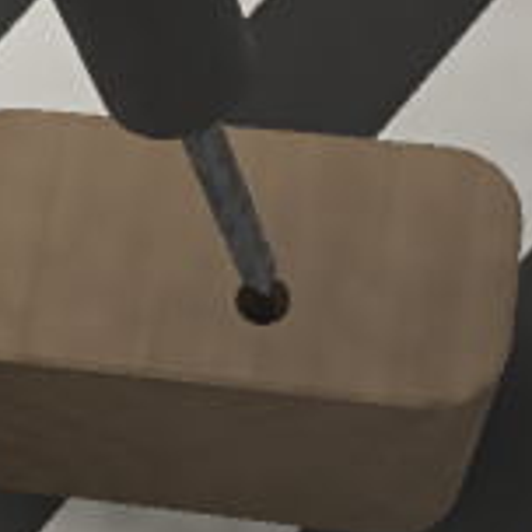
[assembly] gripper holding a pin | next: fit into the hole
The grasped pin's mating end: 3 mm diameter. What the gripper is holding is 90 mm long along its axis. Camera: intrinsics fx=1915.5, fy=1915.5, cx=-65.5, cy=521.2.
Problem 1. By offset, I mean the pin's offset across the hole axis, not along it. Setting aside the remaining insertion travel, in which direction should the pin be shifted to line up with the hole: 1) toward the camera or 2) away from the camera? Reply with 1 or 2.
2

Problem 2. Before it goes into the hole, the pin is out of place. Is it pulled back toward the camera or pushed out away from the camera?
Pulled back

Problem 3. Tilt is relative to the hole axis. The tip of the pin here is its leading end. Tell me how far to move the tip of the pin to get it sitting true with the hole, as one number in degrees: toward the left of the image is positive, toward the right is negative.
11°

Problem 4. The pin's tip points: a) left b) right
b

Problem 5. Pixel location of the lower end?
(267, 292)

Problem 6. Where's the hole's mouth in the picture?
(263, 300)

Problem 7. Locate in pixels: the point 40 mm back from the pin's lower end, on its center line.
(156, 22)

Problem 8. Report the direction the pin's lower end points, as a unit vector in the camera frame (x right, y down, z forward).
[0.33, 0.31, 0.89]

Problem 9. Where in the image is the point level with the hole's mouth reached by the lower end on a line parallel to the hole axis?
(263, 361)

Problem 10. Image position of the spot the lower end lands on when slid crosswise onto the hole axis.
(267, 227)
